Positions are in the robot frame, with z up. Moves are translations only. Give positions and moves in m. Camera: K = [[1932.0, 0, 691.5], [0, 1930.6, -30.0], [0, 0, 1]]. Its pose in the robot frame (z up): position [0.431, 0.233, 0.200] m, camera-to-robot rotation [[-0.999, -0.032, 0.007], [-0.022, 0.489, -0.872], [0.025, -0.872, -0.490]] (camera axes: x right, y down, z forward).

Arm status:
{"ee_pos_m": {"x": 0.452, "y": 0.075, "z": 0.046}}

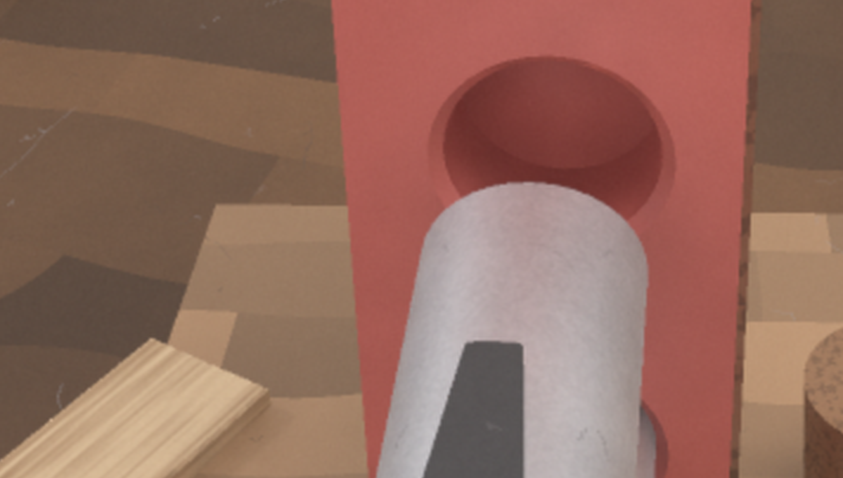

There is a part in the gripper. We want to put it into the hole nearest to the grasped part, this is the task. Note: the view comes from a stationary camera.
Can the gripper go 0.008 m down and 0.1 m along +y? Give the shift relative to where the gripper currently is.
{"x": 0.000, "y": 0.100, "z": -0.008}
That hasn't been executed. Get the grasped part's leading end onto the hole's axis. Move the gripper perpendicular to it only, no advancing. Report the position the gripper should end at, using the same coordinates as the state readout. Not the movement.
{"x": 0.451, "y": 0.075, "z": 0.053}
